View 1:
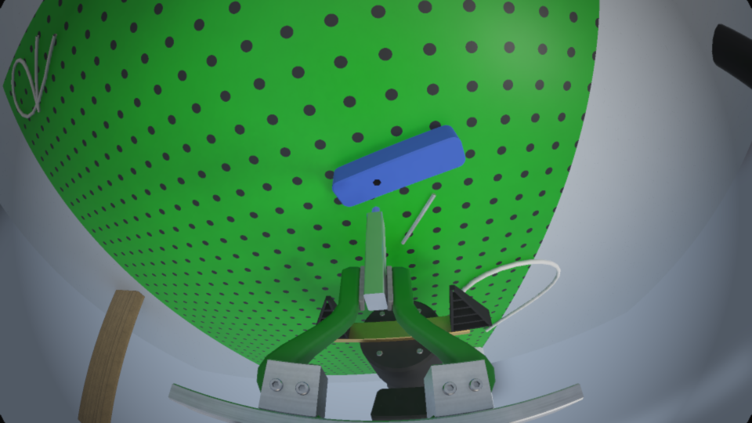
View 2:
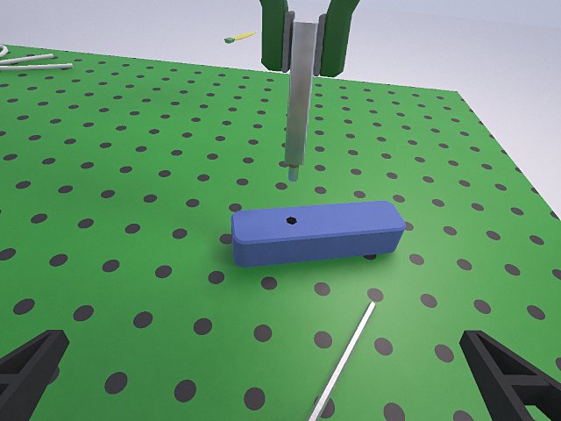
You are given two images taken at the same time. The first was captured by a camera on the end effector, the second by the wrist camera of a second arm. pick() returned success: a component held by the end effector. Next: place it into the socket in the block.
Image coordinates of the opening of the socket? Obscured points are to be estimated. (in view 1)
(376, 182)

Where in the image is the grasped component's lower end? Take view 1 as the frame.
(376, 208)

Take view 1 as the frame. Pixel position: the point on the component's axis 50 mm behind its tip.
(376, 286)

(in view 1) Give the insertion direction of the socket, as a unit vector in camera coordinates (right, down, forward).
[-0.05, -0.69, 0.72]

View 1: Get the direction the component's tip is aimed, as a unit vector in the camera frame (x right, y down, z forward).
[0.00, -0.61, 0.79]

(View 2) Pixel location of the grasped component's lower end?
(292, 179)

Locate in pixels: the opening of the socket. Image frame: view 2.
(291, 220)

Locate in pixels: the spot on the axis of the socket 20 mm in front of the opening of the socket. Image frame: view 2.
(296, 186)

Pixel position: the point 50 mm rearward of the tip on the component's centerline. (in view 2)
(304, 46)

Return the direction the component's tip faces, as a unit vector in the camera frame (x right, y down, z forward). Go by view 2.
[-0.05, 0.81, 0.58]

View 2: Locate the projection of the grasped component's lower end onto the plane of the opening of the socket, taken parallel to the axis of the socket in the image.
(288, 219)

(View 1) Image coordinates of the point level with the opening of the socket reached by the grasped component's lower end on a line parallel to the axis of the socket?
(374, 182)

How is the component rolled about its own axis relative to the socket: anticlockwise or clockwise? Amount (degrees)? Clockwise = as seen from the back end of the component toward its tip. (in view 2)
Can't tell exactly from this view: probably between 32° clockwise and 3° anticlockwise. A closer look or another angle would help.

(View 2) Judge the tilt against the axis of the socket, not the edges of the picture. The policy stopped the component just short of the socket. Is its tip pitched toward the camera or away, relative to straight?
Its tip is pitched toward the camera.

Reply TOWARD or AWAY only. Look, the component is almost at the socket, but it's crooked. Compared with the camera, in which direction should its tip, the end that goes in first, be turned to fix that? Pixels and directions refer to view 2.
AWAY

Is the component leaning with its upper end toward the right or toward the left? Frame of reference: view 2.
Its upper end is leaning toward the left.

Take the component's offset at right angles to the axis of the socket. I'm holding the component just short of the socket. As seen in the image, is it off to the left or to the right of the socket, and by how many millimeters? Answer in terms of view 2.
To the left, 1.7 mm

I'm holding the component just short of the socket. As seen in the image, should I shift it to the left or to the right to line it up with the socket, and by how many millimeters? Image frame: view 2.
To the right, 1.7 mm
